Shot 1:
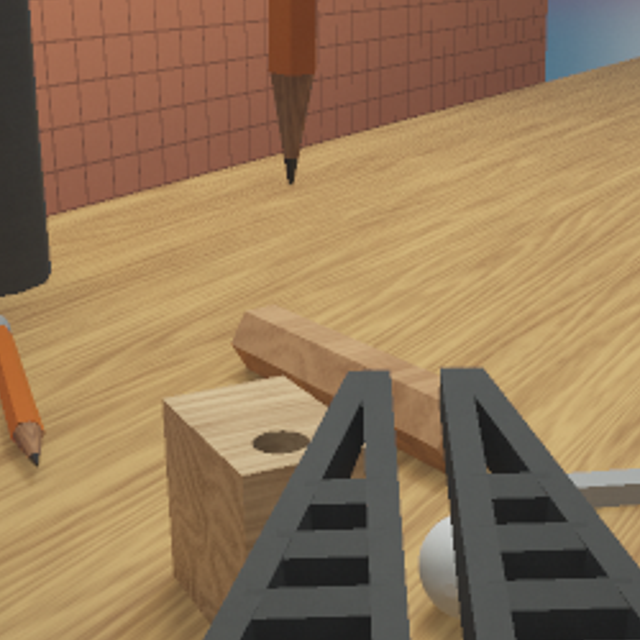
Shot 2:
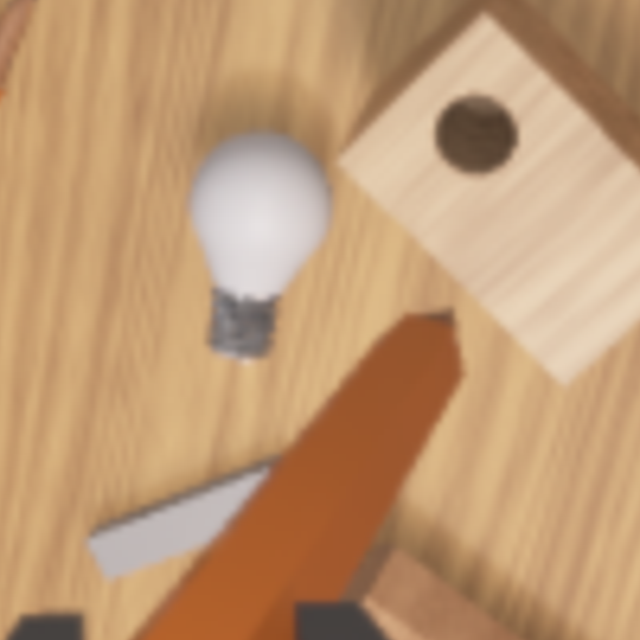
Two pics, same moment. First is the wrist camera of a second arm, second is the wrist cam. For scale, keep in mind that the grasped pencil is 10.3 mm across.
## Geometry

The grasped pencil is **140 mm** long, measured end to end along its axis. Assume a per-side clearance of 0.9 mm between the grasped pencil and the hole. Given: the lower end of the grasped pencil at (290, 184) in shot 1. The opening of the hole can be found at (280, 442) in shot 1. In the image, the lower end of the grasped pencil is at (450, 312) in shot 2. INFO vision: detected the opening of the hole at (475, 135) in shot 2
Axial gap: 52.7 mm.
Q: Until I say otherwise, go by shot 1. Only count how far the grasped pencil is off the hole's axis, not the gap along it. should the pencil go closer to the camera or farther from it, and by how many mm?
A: closer to the camera, 8.1 mm
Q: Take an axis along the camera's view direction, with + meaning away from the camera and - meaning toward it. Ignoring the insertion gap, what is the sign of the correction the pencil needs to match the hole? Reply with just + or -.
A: -
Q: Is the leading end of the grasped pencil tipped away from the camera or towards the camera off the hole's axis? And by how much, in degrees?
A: 8° away
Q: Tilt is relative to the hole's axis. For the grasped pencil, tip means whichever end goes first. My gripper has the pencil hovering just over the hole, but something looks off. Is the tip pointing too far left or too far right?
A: Too far left.
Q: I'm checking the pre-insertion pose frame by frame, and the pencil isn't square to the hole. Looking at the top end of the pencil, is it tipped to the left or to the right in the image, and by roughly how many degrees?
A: To the right, about 2°
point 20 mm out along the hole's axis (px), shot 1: (277, 351)
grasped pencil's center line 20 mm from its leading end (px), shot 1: (292, 87)
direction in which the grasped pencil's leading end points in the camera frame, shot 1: [-0.03, 0.91, 0.41]
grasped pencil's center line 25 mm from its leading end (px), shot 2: (416, 362)
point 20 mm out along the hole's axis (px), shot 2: (469, 169)
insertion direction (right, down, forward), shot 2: [0.26, -0.42, 0.87]
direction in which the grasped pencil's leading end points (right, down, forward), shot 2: [0.34, -0.31, 0.89]
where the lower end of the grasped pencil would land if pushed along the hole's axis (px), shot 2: (471, 195)
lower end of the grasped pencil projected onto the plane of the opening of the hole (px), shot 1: (297, 426)
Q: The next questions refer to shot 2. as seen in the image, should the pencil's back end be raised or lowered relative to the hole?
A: it should be lowered.
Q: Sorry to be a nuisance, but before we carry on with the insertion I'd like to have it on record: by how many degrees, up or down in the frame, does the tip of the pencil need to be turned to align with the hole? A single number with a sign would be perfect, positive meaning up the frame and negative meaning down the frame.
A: +6°
